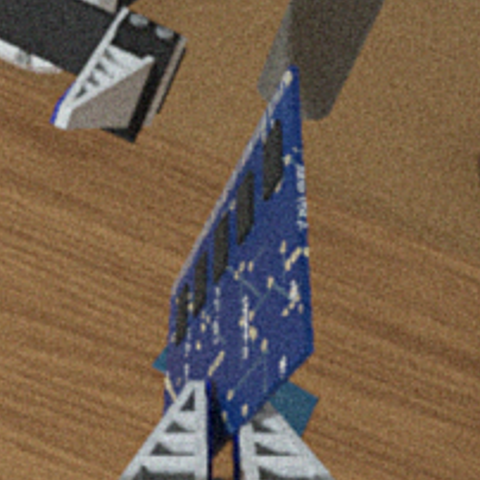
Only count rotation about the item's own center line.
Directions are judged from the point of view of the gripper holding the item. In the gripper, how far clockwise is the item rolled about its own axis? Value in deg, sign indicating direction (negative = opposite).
17

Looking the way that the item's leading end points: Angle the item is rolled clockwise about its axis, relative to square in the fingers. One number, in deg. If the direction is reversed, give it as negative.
17

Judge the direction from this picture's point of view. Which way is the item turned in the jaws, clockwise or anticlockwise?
Clockwise

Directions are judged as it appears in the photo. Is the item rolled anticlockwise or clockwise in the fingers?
Clockwise
